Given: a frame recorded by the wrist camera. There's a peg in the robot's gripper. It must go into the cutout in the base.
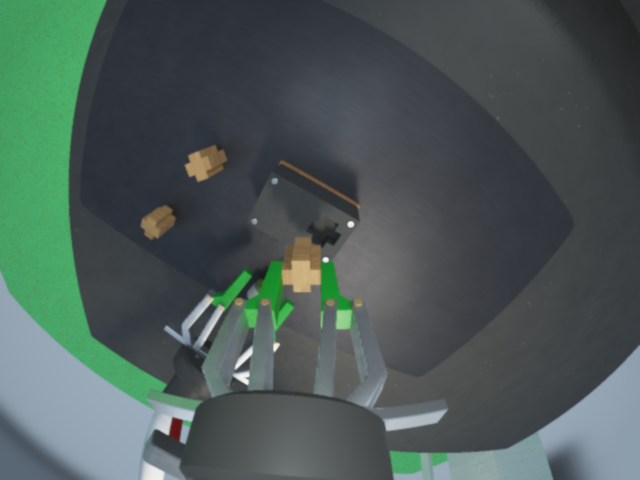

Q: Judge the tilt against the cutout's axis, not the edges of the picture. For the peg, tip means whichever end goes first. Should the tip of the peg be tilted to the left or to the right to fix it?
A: The tip should be tilted to the right.
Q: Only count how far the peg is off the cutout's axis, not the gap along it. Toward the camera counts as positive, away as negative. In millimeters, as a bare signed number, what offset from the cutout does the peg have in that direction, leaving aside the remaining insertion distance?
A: -7
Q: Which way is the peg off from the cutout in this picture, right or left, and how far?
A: Left, 13 mm
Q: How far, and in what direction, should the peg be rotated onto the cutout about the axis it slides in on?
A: 30 degrees clockwise
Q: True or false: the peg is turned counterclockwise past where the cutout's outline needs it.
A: True
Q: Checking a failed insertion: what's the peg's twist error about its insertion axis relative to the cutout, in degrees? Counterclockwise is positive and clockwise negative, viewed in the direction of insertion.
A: 30°
